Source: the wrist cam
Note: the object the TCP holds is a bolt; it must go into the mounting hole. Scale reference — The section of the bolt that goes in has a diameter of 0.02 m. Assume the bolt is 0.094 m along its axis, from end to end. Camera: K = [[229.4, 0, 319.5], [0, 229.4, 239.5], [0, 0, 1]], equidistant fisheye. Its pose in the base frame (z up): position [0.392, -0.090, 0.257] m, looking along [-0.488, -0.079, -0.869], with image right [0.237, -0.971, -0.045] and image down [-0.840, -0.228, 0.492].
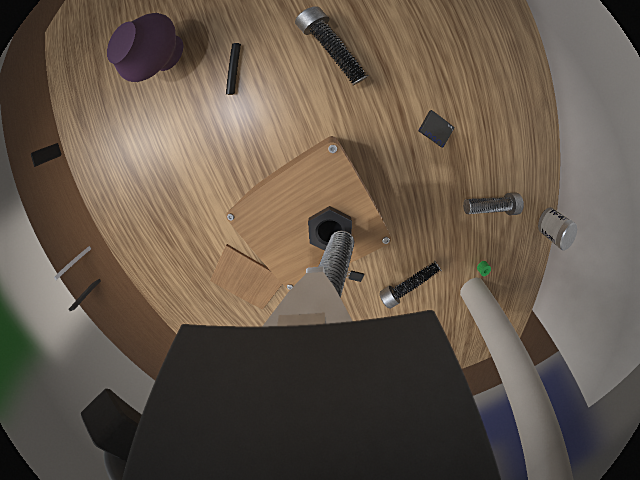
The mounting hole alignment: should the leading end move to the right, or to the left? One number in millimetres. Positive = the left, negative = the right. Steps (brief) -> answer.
Leading end at (342, 241), mounting hole at (330, 232)
Gap along the axis ≈ 8.5 mm
Pushed straight in, it lands at (342, 236)
Its miss has a component of 11.9 px to the right
Scale that way ≈ 1.2 px/mm
Offset = 11.9 / 1.2 = 9.9 mm
Answer: 9.9
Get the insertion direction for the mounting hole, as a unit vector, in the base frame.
[0.00, 0.00, -1.00]
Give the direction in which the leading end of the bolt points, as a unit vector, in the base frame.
[0.06, -0.20, -0.98]
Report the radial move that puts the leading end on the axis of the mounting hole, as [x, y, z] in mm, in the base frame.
[0.3, 10.5, 0.0]
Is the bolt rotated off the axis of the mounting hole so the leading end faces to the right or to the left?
right
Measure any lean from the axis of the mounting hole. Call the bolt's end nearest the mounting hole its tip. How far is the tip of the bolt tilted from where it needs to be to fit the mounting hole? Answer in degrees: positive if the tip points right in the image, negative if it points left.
+12°
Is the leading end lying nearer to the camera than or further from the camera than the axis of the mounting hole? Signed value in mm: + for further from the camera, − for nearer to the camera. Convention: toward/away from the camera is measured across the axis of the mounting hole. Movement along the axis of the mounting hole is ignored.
3.4
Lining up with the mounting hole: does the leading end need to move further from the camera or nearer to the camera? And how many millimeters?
nearer, 3.4 mm
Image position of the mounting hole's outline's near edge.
(329, 221)
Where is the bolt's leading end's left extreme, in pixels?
(331, 240)
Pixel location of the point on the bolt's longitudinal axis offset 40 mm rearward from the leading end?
(332, 270)
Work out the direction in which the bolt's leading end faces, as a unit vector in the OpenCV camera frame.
[0.25, -0.49, 0.84]
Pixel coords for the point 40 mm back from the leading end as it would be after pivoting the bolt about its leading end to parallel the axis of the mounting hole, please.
(344, 271)
